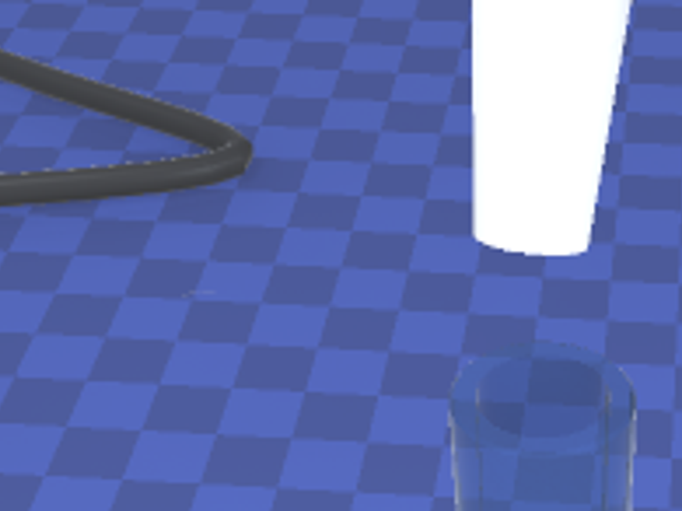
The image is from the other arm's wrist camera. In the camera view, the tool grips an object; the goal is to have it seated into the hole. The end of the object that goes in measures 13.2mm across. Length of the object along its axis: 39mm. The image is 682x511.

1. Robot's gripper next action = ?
Tilt the object's back end 6° to the left and 19° toward the viewer, pivoting on its leading end. Move the object 1 mm to the right and 2 mm away from the viewer. Then push it straight in.
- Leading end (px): (531, 240)
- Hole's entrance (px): (542, 395)
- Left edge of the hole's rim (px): (475, 395)
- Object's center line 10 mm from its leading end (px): (541, 118)
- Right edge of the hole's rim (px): (610, 395)
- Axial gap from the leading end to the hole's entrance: 18 mm
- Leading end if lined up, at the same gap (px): (541, 230)
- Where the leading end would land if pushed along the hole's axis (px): (533, 406)
